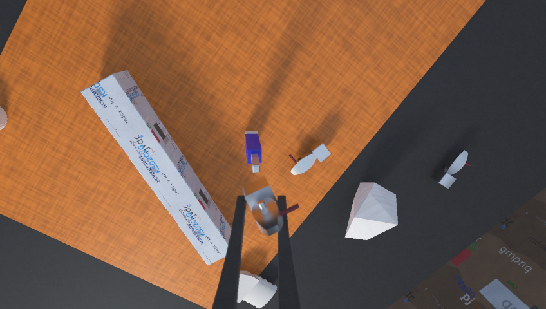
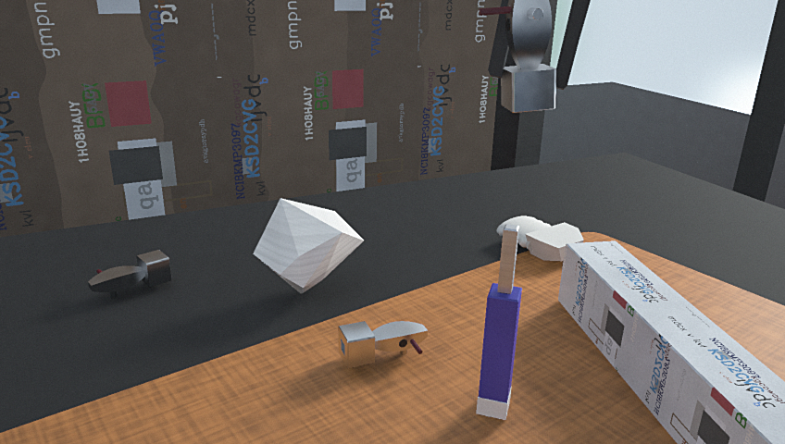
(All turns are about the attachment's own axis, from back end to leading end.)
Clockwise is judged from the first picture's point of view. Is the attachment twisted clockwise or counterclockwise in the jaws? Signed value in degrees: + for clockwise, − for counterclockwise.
-23

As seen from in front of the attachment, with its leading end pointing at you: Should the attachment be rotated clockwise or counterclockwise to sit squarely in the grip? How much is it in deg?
23 degrees counterclockwise

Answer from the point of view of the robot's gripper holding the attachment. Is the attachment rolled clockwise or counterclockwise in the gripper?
Counterclockwise
